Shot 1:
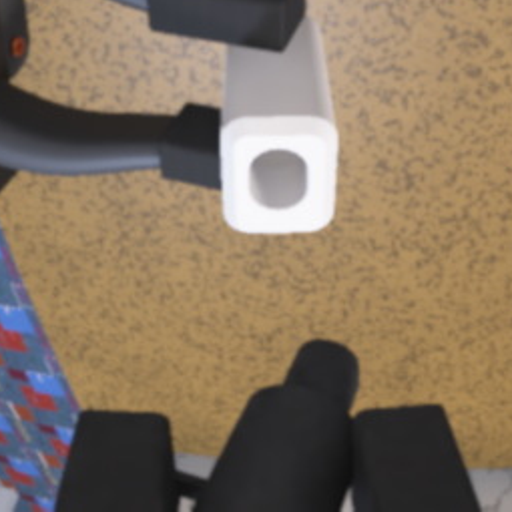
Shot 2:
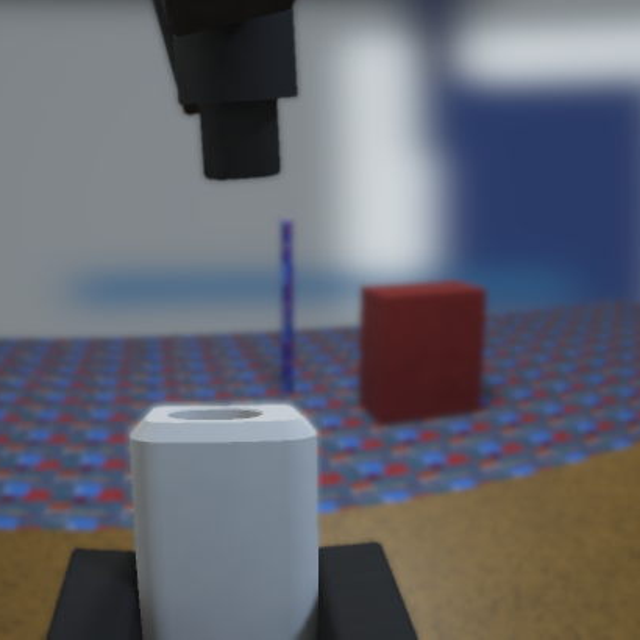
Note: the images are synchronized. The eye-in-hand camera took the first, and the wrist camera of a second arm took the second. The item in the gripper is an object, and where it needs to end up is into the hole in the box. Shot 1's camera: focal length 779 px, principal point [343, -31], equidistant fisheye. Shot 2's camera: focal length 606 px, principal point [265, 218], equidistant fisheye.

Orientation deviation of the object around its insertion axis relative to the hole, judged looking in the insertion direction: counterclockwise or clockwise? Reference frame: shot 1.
counterclockwise
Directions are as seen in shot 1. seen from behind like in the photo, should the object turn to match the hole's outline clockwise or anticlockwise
clockwise
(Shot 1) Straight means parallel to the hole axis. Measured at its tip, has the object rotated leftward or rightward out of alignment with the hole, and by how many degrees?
Rightward, 21°
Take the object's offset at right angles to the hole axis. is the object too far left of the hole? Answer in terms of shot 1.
no
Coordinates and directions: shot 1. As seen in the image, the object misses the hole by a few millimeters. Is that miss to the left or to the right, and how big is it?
To the right, 4.6 mm
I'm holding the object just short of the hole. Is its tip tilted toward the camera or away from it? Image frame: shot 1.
Away from the camera.
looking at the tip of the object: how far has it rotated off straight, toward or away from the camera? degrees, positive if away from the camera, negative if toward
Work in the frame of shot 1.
+6°
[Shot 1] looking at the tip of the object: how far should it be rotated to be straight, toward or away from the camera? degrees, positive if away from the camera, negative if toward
-6°
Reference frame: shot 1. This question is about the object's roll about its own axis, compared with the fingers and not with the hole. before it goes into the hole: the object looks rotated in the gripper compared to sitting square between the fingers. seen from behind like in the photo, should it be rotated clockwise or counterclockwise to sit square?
clockwise
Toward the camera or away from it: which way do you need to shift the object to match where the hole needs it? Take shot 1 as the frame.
Toward
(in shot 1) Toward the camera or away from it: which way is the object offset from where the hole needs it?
Away
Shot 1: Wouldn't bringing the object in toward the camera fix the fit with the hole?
Yes
